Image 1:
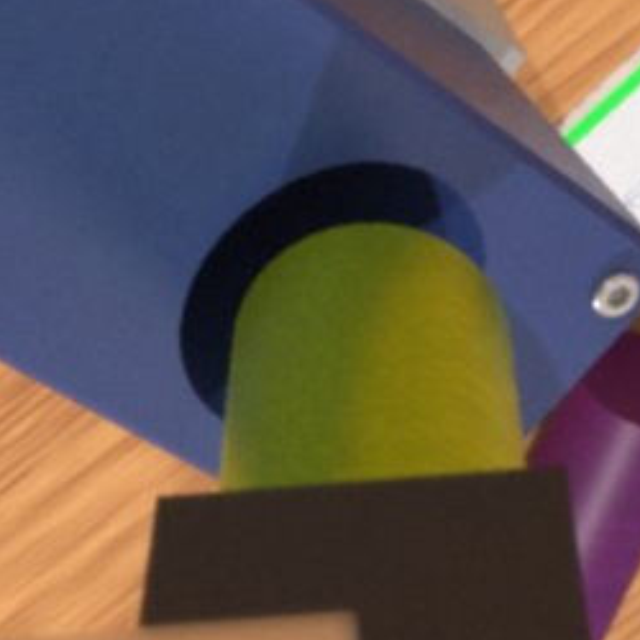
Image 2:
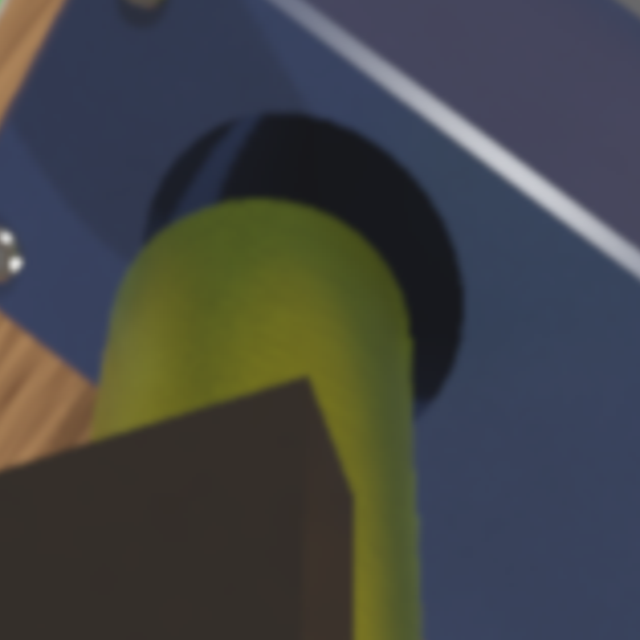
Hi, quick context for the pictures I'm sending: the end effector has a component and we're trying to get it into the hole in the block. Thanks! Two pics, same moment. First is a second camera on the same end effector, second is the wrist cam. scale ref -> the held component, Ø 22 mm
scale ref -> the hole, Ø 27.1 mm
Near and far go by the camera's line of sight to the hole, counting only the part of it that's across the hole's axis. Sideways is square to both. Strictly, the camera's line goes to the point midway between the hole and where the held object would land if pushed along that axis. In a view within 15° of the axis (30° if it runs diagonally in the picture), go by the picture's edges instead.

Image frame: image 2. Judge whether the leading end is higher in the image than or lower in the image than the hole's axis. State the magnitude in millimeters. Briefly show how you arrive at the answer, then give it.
Leading end at [259, 338], hole at [299, 284]
Gap along the axis ≈ 8.6 mm
Pushed straight in, it lands at [309, 303]
Its miss has a component of 20.4 px down in the image
Scale that way ≈ 13.18 px/mm
Offset = 20.4 / 13.18 = 1.5 mm
Final answer: 1.5 mm lower

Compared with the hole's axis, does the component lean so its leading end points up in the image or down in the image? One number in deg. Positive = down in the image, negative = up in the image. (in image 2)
-18

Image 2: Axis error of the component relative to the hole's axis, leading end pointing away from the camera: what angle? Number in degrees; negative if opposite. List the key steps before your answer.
Leading end at [259, 338]
10 mm back along its center line: [255, 397]
If it were straight, that would be at [197, 383]
The difference has a component of 32.5 px closer to the camera
At about 11.79 px/mm, that's 32.5 / 11.79 = 2.8 mm
Its back end leans asin(2.8 / 10) = 16° that way, so its leading end points farther from the camera
Final answer: +16
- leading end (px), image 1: [372, 349]
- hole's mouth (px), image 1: [335, 303]
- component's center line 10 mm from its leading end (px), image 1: [372, 411]
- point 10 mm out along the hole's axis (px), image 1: [383, 373]
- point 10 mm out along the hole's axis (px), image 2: [241, 325]
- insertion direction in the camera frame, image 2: [0.41, -0.32, 0.85]
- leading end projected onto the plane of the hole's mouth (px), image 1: [331, 289]

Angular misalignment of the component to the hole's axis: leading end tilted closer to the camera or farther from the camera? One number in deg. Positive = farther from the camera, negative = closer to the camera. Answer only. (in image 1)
+20

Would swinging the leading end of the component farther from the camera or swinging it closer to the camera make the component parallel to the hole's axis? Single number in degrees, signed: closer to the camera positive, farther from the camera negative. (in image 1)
+20
